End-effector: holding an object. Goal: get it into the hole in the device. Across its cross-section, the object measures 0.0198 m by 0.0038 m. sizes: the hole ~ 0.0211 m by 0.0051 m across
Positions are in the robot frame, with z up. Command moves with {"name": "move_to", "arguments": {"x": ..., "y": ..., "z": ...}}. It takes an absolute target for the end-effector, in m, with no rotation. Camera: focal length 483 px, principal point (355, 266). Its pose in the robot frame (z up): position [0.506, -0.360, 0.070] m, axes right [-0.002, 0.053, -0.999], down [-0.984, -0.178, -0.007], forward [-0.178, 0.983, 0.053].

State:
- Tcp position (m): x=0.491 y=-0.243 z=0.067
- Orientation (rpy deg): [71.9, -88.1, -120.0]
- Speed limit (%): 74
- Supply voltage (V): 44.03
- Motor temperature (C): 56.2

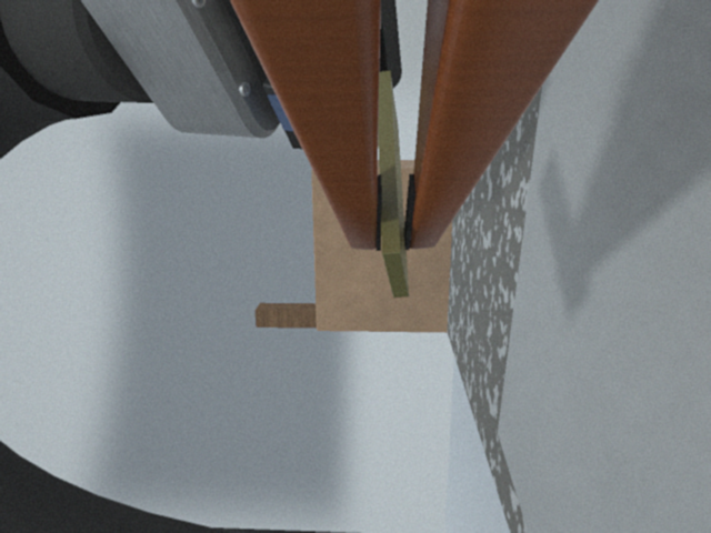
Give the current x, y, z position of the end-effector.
x=0.491 y=-0.243 z=0.067
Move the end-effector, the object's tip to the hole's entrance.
{"name": "move_to", "arguments": {"x": 0.508, "y": -0.224, "z": 0.070}}
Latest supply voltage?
44.03 V
